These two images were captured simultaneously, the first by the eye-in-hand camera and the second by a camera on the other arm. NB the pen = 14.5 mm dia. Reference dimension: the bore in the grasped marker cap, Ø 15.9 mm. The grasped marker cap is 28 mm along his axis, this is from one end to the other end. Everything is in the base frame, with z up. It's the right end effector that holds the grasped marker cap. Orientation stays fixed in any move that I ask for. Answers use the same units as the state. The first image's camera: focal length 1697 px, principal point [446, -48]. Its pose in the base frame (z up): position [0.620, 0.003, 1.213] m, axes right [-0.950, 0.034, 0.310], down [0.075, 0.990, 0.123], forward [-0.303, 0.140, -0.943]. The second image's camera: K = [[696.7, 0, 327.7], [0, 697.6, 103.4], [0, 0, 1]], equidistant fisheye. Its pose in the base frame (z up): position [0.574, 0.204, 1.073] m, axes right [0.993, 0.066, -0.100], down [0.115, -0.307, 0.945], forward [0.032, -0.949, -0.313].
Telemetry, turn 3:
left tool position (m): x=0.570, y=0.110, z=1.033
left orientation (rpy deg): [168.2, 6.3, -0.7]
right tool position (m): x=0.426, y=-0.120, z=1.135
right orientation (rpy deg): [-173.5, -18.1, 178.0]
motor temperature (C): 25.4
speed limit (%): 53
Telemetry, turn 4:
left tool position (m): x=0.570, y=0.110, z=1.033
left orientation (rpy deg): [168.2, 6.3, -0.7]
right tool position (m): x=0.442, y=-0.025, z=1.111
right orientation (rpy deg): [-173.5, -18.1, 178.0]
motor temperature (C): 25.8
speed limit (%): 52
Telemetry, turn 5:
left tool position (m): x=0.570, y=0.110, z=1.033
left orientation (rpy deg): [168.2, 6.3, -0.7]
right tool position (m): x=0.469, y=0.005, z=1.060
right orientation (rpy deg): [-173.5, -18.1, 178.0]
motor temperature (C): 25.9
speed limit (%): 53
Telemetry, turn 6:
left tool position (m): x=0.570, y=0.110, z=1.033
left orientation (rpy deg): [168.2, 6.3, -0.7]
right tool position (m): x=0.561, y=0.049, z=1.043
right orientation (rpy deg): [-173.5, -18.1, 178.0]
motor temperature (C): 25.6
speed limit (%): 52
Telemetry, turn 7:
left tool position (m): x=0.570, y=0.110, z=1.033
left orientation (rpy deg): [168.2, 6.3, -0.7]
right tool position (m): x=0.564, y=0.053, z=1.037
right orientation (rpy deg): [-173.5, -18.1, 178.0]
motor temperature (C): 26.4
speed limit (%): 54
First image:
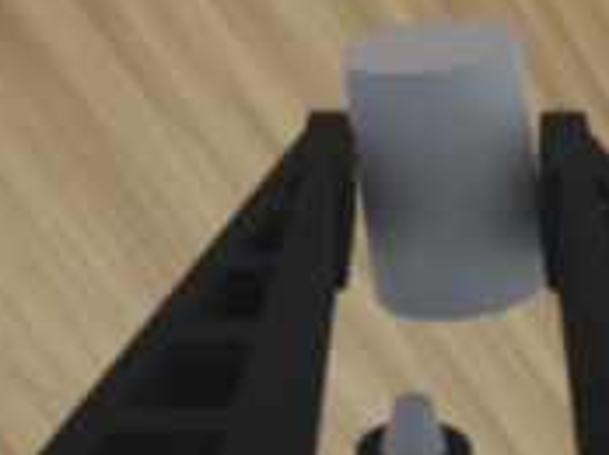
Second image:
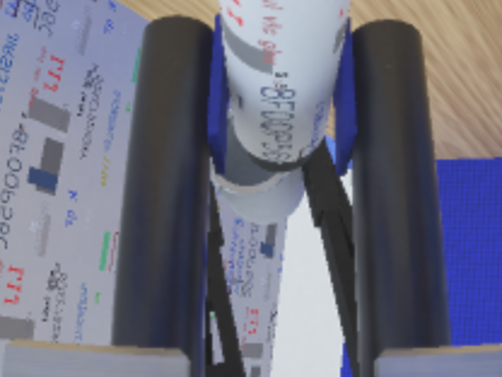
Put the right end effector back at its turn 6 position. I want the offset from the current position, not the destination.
x=-0.003, y=-0.004, z=0.006
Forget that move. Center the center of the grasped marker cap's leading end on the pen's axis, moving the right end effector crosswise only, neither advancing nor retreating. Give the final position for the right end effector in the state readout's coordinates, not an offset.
x=0.571, y=0.053, z=1.041
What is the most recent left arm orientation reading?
[168.2, 6.3, -0.7]
